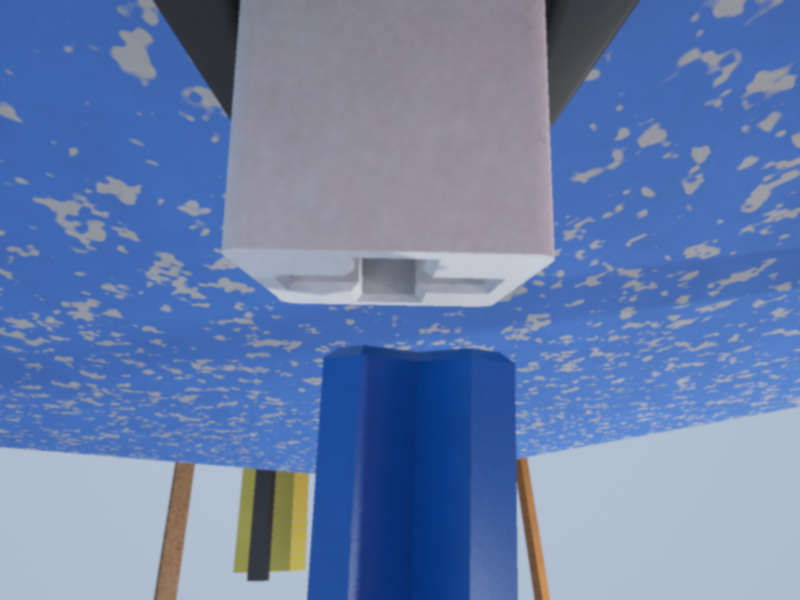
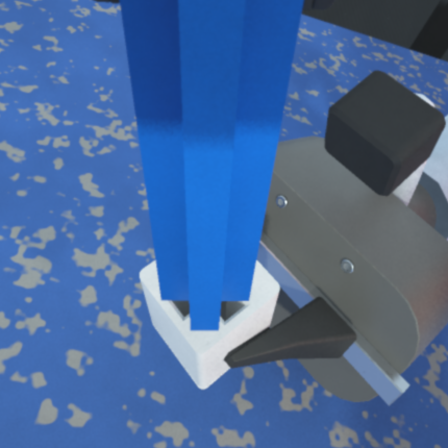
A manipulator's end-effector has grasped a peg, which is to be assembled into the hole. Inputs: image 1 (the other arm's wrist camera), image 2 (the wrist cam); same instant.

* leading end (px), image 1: (419, 354)
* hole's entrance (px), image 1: (388, 285)
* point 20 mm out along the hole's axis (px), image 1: (385, 464)
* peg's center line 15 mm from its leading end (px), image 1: (416, 483)
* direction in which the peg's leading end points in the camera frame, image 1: [0.04, -0.98, 0.21]
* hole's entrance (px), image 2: (209, 281)
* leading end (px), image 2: (205, 289)
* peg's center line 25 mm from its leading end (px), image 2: (206, 242)
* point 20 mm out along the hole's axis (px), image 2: (208, 249)
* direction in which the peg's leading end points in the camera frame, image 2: [-0.05, 0.63, 0.77]
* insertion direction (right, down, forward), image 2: [-0.03, 0.60, 0.80]
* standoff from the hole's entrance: 7.8 mm
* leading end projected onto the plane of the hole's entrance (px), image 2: (205, 300)
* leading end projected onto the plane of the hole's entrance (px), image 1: (420, 292)

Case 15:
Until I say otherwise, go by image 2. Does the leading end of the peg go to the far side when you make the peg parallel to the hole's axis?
yes

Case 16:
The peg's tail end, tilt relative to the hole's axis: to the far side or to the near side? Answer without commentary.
far side

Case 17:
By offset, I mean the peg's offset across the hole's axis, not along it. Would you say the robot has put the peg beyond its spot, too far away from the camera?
No

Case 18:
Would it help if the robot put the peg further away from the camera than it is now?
Yes

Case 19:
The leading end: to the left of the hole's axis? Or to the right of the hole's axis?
left

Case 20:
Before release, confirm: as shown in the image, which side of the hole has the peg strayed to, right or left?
Left

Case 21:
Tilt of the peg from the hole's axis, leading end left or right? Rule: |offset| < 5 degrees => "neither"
neither

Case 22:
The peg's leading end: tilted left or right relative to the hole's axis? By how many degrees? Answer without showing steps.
left, 1.2 degrees
